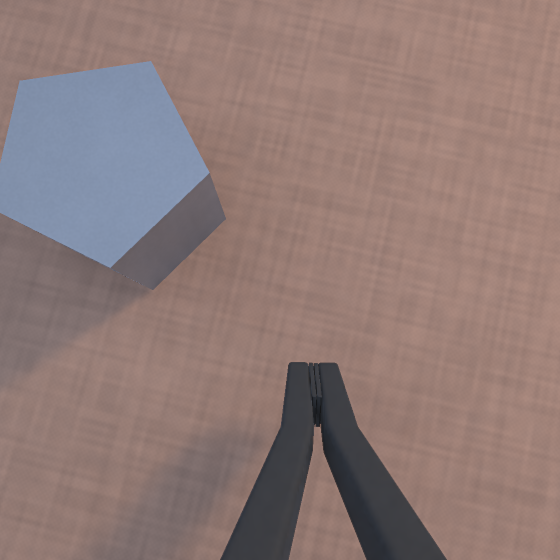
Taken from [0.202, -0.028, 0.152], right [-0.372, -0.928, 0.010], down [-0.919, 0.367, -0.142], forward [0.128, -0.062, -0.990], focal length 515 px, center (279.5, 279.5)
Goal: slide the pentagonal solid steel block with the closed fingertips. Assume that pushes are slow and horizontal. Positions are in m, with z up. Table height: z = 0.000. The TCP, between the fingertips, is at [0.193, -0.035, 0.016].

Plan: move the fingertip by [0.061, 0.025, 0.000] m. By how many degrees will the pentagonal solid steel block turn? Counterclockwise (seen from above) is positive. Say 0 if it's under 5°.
0

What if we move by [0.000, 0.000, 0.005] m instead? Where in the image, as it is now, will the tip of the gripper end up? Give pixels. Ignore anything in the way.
[313, 378]

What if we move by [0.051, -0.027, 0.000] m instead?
[333, 168]

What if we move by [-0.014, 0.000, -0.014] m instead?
[328, 422]

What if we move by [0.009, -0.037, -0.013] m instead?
[413, 298]

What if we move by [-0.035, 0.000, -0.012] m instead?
[358, 496]
